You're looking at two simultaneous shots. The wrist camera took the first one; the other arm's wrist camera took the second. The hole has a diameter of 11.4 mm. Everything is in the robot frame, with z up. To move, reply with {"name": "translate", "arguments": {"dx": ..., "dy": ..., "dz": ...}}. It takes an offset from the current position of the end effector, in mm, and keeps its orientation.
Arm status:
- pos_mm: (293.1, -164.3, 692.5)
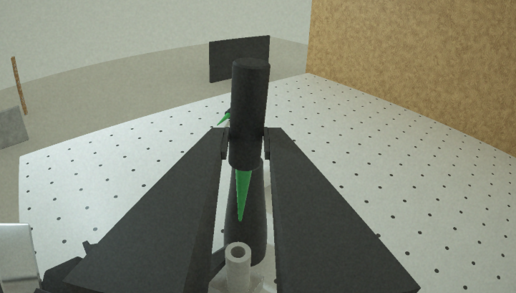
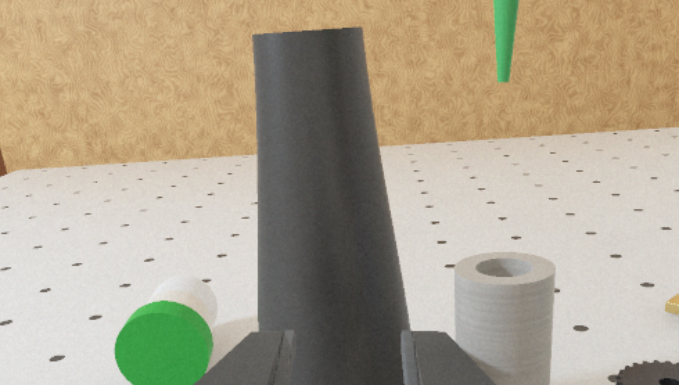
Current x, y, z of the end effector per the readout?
(293.1, -164.3, 692.5)

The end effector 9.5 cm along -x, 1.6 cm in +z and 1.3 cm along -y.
{"name": "translate", "arguments": {"dx": -95.0, "dy": -13.0, "dz": 16.0}}

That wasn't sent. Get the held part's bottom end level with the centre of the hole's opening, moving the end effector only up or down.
{"name": "translate", "arguments": {"dx": 0.0, "dy": 0.0, "dz": -35.1}}
